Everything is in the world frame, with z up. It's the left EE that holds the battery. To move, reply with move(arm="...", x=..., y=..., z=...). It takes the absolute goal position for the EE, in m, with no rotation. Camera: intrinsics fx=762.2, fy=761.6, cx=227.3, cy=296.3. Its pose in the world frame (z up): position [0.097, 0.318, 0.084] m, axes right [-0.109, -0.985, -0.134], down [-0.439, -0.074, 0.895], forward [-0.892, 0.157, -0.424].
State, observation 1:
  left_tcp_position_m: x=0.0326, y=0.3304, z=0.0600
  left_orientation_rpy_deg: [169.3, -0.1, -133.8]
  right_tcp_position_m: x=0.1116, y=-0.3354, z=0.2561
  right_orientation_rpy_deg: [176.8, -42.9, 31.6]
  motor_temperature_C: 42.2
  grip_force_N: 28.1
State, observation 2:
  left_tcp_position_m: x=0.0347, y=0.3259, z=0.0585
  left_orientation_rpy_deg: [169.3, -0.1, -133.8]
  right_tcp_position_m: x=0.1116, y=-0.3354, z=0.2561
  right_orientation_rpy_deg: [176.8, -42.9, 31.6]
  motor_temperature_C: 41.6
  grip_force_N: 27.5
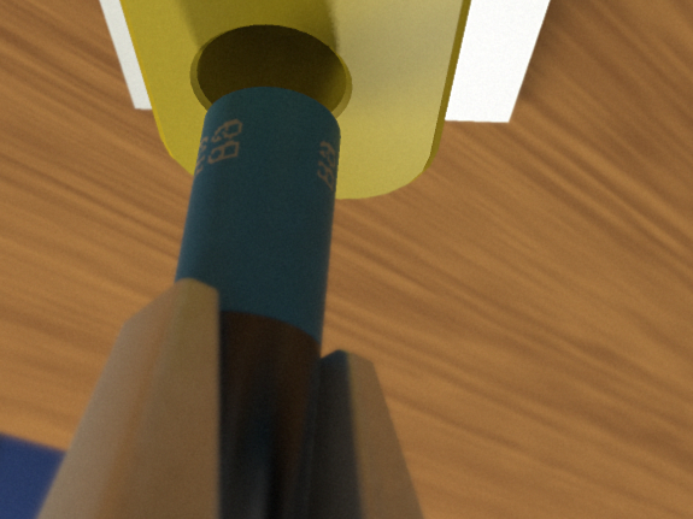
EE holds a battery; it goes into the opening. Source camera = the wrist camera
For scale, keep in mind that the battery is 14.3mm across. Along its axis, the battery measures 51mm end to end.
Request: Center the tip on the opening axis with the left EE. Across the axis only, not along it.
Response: move(arm="left", x=0.0346, y=0.3268, z=0.0585)

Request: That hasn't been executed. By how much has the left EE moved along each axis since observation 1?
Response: x=0.0021, y=-0.0045, z=-0.0015

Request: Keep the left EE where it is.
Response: move(arm="left", x=0.0347, y=0.3259, z=0.0585)
